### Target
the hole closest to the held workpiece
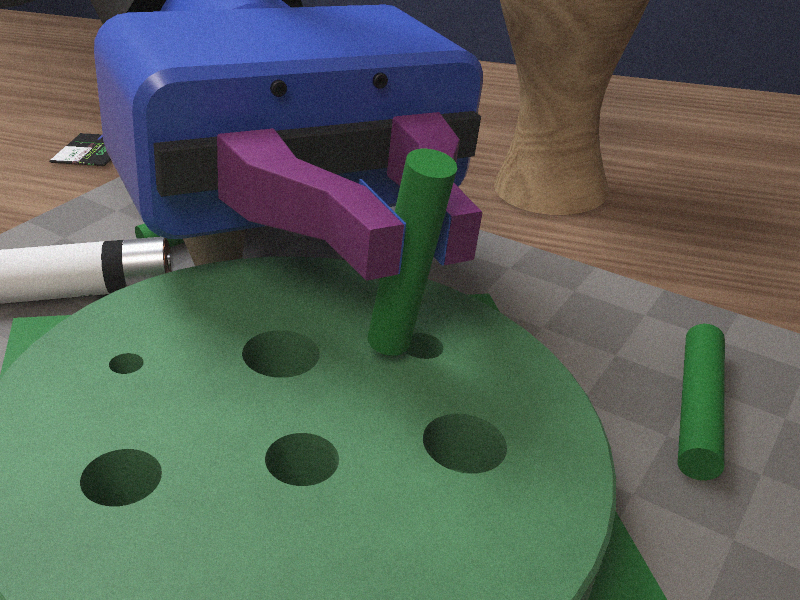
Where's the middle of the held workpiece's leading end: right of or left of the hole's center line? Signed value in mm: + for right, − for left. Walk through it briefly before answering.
Tip at (388, 339), hole at (422, 343)
Gap along the axis ≈ 4.8 mm
Pushed straight in, it lands at (387, 352)
Its miss has a component of 33.8 px left
Scale that way ≈ 3.23 px/mm
Offset = 33.8 / 3.23 = 10.5 mm
Final answer: -10.5
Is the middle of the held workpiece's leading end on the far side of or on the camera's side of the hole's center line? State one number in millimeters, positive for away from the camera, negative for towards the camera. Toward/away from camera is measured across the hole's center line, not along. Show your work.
Tip at (388, 339), hole at (422, 343)
Gap along the axis ≈ 4.8 mm
Pushed straight in, it lands at (387, 352)
Its miss has a component of 13.4 px towards the camera
Scale that way ≈ 1.94 px/mm
Offset = 13.4 / 1.94 = 6.9 mm
Final answer: -6.9
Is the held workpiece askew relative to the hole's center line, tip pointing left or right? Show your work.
Tip at (388, 339)
50 mm back along its center line: (421, 206)
If it were straight, that would be at (406, 191)
The difference has a component of 16.8 px right
At about 3.75 px/mm, that's 16.8 / 3.75 = 4.5 mm
Its tail end leans asin(4.5 / 50) = 5° that way, so its tip points left
Final answer: left
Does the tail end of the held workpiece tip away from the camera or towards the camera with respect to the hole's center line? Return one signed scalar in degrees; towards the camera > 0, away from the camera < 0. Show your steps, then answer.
If it were straight, the held workpiece would be seen about 53° from end-on
It's seen about 46° from end-on
Its tail end leans 53 - 46 = 7° towards the camera, so its tip points away from the camera
Final answer: 7
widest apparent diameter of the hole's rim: 43 px
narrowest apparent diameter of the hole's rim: 26 px
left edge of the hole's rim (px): (401, 340)
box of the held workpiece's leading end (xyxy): [367, 324, 409, 355]
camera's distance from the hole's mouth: 25.8 cm
